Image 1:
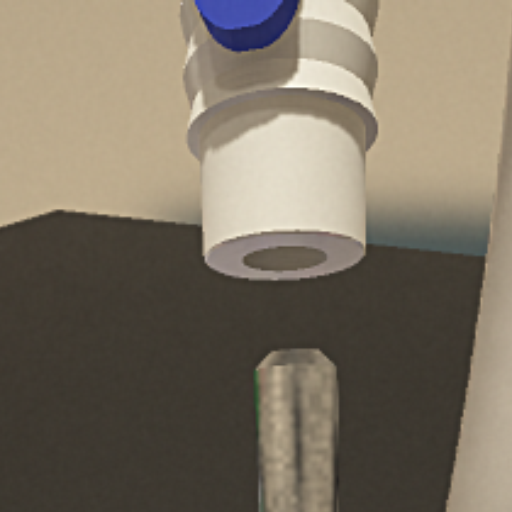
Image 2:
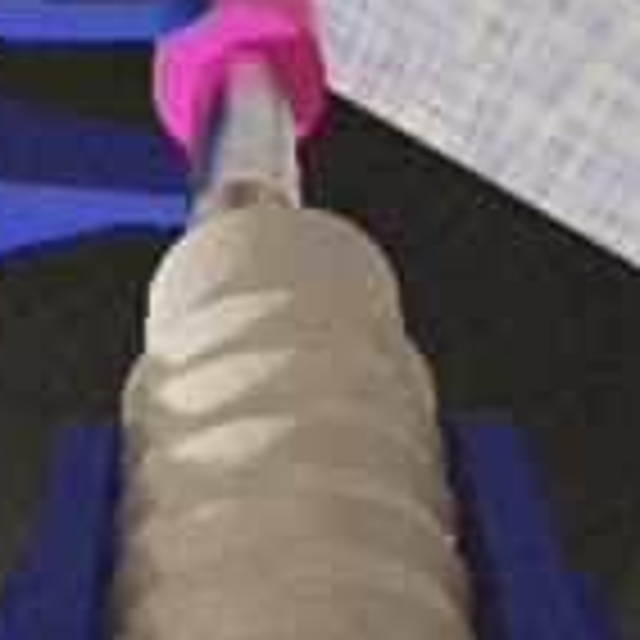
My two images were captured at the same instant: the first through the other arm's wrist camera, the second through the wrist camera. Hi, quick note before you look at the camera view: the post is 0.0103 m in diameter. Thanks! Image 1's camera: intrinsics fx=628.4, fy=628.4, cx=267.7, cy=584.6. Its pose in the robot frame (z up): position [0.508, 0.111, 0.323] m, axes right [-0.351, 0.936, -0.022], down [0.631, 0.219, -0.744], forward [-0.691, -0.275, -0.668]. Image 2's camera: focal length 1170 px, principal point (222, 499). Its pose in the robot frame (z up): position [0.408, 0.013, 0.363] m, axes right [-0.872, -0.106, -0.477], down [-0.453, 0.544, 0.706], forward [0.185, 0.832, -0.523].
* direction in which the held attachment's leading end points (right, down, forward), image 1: [0.03, 0.98, 0.22]
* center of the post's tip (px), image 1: (294, 352)
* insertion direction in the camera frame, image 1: [0.04, 0.98, 0.22]
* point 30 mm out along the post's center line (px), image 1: (287, 73)
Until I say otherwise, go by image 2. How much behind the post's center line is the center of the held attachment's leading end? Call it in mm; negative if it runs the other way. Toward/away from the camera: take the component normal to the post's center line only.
-1.2
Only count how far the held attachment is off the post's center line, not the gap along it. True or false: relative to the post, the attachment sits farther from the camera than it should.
False
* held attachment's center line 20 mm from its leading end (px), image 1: (280, 73)
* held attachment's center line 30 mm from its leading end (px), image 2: (287, 600)
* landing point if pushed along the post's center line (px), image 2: (268, 231)
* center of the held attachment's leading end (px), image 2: (272, 309)
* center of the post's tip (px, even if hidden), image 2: (243, 244)
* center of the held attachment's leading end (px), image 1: (284, 259)
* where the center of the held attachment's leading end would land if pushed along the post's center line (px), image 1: (287, 355)
